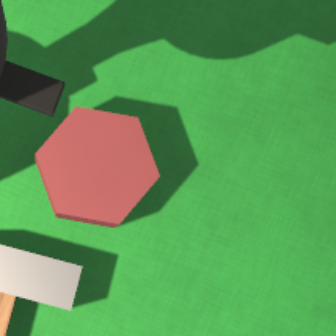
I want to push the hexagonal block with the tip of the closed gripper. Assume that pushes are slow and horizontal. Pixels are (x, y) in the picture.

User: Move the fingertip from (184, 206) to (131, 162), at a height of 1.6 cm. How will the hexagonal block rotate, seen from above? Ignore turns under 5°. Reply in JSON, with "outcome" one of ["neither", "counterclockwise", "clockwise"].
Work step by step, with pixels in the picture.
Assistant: In the picture, it goes mostly left.
The center of mass is at (95, 168).
The push's line passes above the center of mass.
Pushing left, above the center of mass, turns it counterclockwise.
Answer: {"outcome": "counterclockwise"}
